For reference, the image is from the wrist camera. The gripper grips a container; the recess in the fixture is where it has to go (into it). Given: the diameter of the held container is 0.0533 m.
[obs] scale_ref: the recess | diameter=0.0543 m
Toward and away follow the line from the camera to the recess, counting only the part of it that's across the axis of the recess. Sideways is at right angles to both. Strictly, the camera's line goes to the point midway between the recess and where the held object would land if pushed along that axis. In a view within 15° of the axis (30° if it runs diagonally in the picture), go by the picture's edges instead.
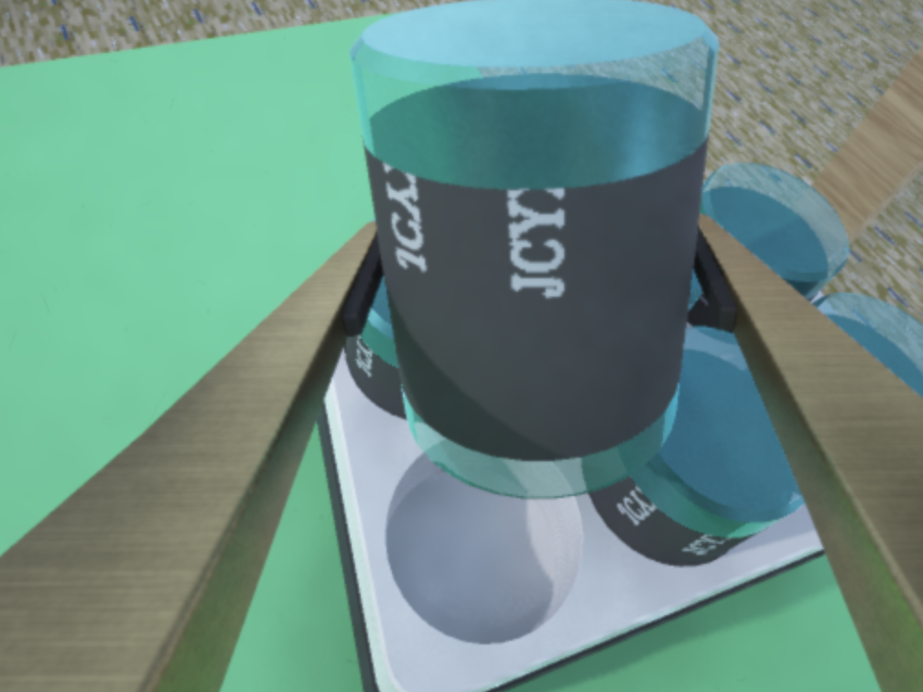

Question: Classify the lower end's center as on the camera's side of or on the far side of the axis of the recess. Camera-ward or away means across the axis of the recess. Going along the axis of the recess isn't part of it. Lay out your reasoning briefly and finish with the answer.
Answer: Lower end at (540, 394), recess at (487, 527)
Gap along the axis ≈ 66.8 mm
Pushed straight in, it lands at (483, 501)
Its miss has a component of 20.2 px away from the camera
Scale that way ≈ 3.69 px/mm
Offset = 20.2 / 3.69 = 5.5 mm
Answer: far side
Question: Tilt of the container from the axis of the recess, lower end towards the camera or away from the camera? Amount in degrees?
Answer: 13° towards
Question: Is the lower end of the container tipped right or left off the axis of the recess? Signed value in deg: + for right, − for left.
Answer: 22
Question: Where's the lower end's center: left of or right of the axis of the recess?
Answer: left
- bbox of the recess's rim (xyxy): [385, 432, 582, 643]
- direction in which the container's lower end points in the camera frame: [0.03, 0.87, 0.49]
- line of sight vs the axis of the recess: 18°
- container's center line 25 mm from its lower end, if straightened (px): (574, 330)
